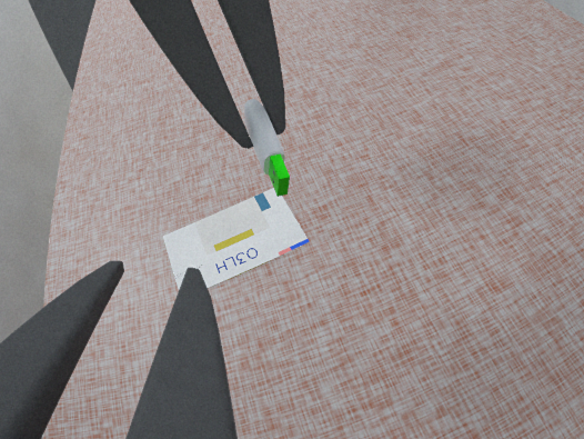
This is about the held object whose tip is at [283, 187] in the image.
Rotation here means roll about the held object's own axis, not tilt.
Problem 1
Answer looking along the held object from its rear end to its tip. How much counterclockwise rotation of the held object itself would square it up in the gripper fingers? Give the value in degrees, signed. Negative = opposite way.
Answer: -13

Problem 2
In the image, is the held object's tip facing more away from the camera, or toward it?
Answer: toward

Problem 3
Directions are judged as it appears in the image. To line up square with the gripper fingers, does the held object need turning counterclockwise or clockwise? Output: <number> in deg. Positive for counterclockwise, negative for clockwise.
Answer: 13

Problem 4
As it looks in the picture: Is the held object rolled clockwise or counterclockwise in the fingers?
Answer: clockwise
